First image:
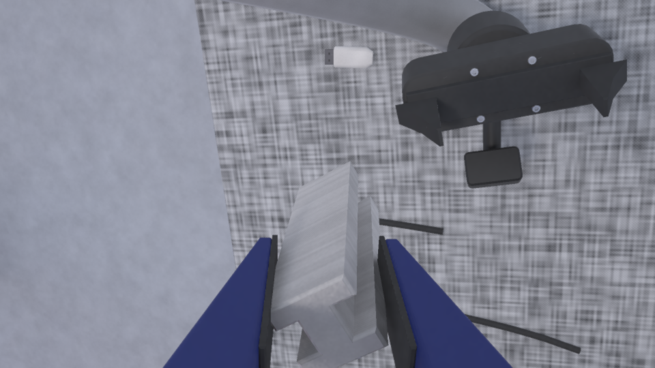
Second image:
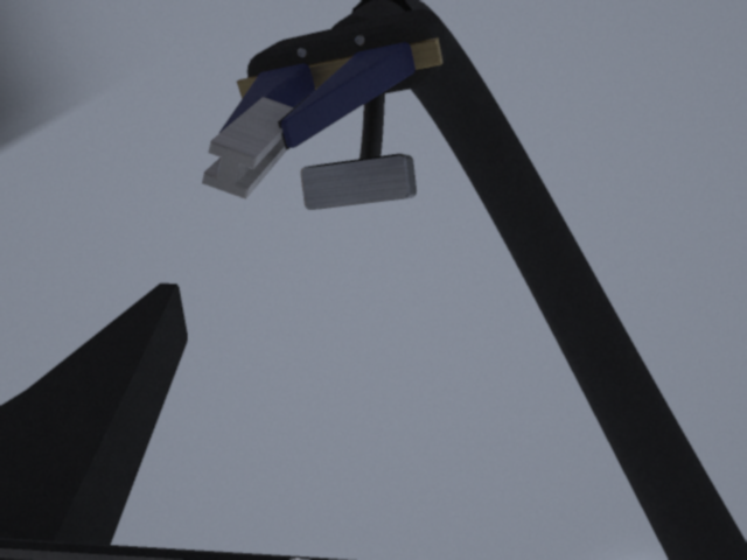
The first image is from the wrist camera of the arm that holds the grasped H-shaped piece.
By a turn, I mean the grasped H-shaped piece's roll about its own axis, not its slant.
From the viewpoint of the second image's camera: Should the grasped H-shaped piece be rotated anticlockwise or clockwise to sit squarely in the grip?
anticlockwise
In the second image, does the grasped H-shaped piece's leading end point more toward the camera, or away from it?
toward
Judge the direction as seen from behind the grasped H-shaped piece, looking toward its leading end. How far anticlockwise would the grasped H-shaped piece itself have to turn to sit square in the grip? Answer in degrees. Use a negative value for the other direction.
-31
